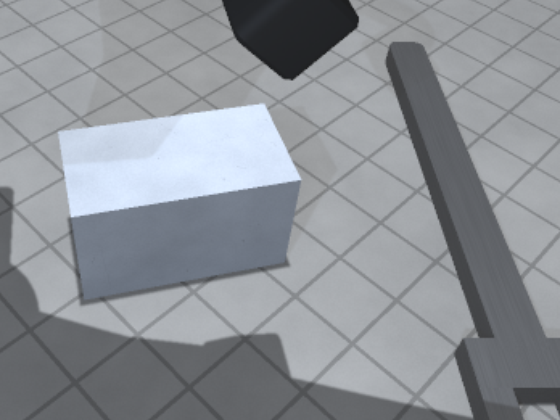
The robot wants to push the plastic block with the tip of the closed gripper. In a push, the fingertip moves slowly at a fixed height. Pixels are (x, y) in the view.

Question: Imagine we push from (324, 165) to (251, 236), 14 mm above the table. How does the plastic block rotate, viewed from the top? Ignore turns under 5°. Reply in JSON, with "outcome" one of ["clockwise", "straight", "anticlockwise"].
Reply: {"outcome": "clockwise"}
